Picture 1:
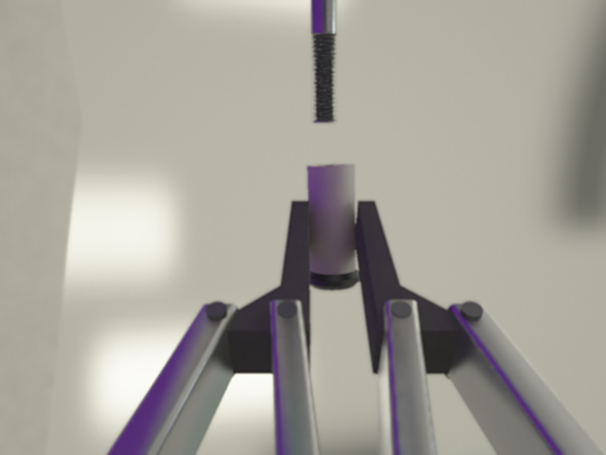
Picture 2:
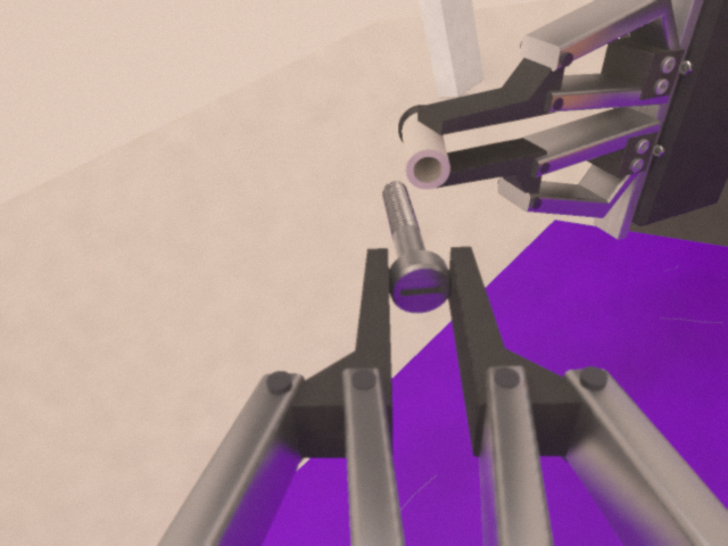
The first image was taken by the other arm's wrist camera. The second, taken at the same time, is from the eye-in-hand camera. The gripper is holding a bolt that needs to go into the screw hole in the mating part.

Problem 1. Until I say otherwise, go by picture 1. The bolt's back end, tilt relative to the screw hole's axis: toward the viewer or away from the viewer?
toward
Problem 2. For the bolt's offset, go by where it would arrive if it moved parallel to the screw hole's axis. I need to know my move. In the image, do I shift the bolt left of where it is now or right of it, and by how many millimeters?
Right of it, 1.7 mm
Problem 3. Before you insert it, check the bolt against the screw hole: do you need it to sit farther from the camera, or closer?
Closer
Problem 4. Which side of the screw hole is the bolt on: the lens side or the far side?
the far side
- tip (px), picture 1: [324, 122]
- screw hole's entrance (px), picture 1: [330, 165]
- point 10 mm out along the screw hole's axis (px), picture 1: [330, 130]
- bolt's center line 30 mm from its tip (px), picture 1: [323, 18]
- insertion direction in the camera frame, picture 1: [0.03, 0.98, 0.18]
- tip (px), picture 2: [394, 191]
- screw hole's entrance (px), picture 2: [427, 170]
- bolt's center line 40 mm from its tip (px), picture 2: [415, 267]
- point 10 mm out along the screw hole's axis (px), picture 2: [430, 184]
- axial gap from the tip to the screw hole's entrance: 12.7 mm
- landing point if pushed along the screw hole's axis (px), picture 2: [393, 172]
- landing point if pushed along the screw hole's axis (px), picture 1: [325, 163]
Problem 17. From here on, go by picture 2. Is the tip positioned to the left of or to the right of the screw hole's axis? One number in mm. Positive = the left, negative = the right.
11.0
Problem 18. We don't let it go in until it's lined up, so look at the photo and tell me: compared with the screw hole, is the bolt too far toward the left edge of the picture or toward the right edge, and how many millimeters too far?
Toward the left edge, 11.0 mm
